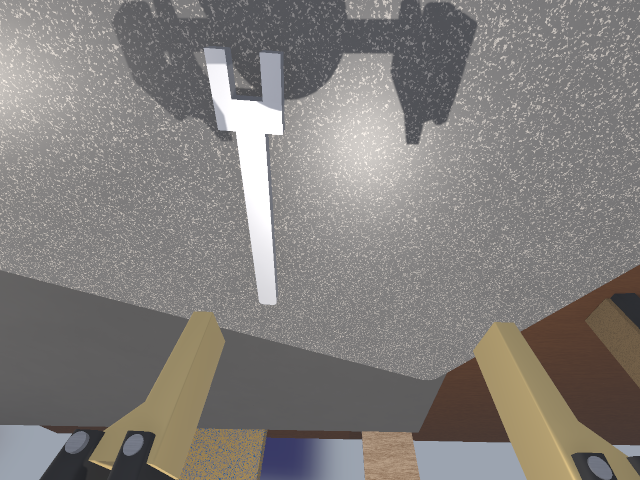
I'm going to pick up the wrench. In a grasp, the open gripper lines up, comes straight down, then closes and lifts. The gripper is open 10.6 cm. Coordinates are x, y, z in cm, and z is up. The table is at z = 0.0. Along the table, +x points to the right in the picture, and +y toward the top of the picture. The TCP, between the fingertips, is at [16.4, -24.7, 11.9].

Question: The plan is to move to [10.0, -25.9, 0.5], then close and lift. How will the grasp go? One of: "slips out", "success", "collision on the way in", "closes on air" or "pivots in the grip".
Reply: success
